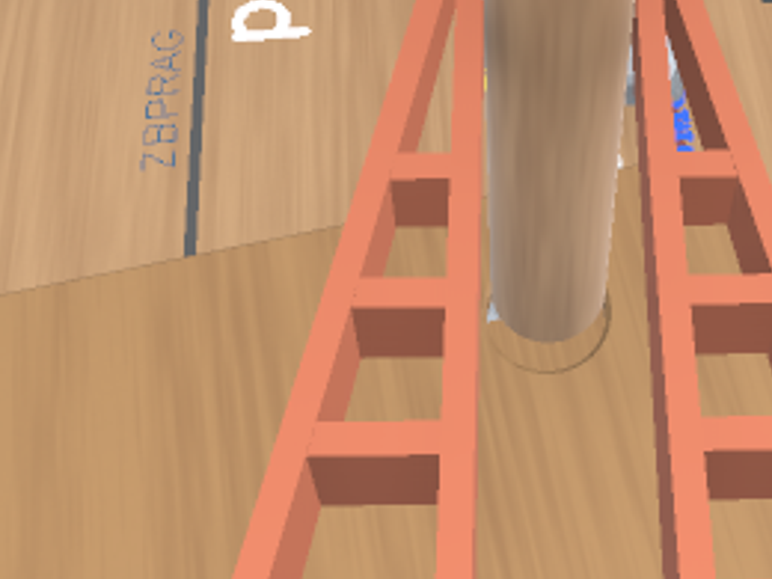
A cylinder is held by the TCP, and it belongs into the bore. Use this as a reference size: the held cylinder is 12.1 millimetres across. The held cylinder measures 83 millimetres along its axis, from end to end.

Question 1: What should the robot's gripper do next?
It's lined up and straight, so guide it straight in.

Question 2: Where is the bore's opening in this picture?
x=546, y=310

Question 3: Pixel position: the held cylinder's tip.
x=548, y=291

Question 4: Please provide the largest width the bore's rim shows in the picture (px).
120 px

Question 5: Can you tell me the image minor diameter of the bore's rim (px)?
113 px

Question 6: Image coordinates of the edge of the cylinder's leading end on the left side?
x=499, y=289

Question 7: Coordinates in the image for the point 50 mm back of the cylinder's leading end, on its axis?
x=558, y=13

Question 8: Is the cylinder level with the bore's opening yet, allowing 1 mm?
no

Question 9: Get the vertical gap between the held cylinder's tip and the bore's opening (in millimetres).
5 mm

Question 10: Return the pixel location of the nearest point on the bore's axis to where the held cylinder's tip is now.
x=547, y=291

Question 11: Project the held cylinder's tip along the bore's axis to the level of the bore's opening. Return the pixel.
x=547, y=310
